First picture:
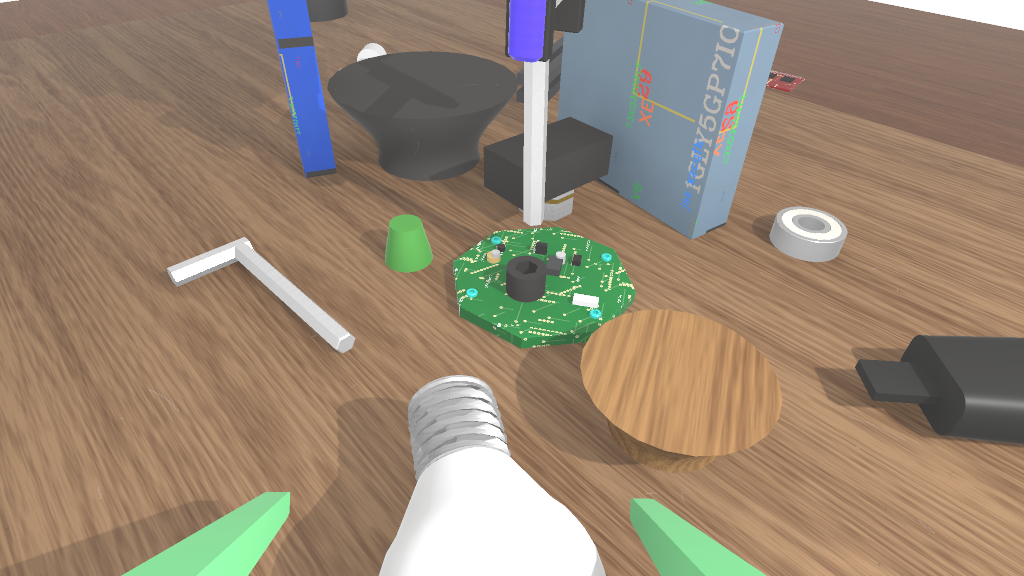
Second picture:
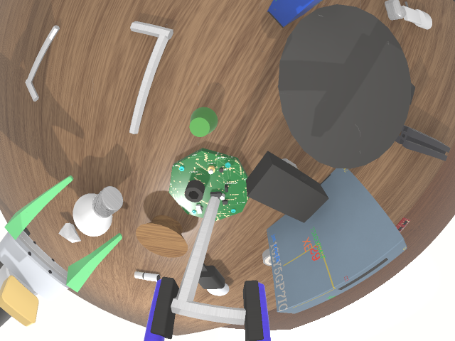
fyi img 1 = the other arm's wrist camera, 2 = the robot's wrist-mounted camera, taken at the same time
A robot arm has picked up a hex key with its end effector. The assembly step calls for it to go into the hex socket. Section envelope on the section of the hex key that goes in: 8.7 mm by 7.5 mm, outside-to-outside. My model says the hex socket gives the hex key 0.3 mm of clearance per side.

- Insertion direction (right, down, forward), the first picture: [-0.02, 0.78, 0.62]
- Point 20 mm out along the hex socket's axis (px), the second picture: (188, 211)
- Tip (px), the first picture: (533, 220)
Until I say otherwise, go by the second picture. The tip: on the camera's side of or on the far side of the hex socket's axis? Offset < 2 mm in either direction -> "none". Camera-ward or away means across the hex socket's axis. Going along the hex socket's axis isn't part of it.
Camera's side
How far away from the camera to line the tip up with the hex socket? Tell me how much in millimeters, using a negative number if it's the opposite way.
+8
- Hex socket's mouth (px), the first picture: (526, 267)
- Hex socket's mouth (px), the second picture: (193, 195)
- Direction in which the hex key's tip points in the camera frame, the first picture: [0.01, 0.72, 0.69]
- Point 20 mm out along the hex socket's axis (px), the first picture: (528, 225)
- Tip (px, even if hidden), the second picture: (214, 199)
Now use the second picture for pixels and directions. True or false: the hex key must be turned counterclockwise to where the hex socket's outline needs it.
True
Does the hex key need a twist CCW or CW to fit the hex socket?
It needs a 6° twist CCW.
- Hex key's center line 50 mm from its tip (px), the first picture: (535, 108)
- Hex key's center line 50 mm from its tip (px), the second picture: (198, 252)
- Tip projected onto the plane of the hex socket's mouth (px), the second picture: (216, 192)
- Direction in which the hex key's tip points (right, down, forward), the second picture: [0.14, -0.49, 0.86]
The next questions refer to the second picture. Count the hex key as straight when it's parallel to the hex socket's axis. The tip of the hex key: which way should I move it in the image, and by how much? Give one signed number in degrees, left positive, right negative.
5°
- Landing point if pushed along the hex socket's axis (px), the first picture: (532, 240)
